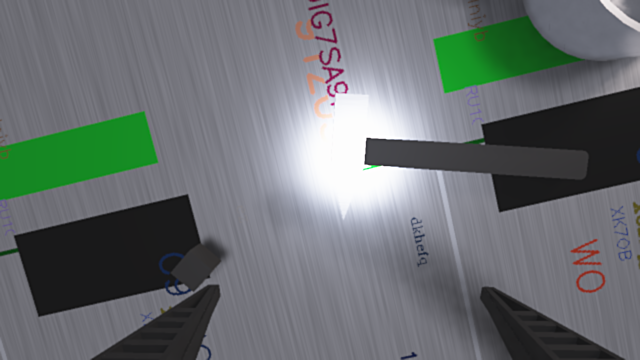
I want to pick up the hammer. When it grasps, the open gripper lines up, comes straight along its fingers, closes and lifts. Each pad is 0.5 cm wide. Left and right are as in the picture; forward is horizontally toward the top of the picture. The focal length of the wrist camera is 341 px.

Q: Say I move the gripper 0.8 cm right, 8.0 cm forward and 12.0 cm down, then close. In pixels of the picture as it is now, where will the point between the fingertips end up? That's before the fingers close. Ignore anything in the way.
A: [350, 111]

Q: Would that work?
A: Yes.
